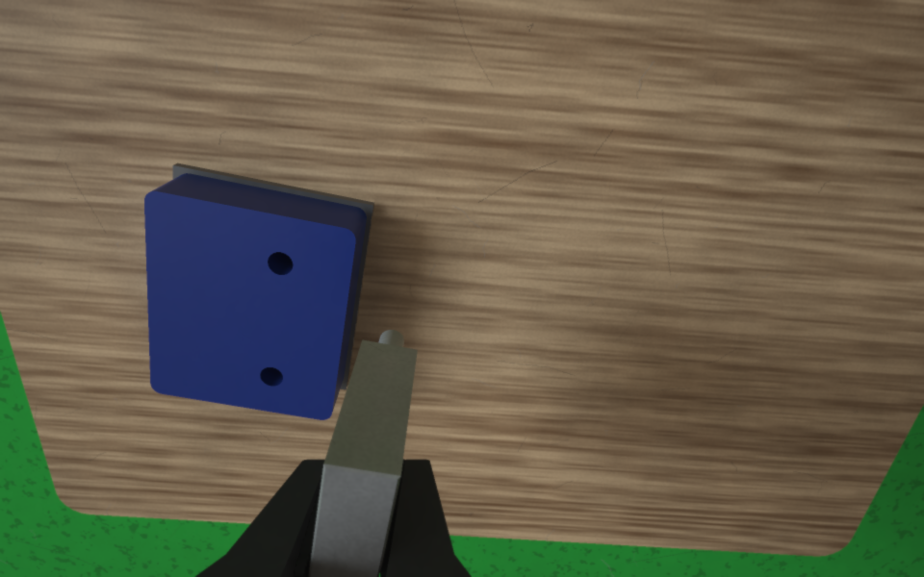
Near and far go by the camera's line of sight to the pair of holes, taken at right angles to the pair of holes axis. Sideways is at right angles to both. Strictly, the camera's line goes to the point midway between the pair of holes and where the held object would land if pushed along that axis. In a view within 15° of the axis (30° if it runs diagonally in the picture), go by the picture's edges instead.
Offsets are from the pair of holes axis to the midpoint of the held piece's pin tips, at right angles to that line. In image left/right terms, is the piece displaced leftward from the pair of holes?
No

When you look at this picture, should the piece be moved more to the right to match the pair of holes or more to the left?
left

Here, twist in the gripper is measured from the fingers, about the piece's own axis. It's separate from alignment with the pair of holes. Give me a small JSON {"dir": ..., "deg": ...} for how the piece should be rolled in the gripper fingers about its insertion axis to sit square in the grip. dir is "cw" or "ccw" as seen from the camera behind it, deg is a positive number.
{"dir": "ccw", "deg": 12}

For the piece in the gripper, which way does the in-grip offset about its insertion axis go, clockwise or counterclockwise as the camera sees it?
clockwise
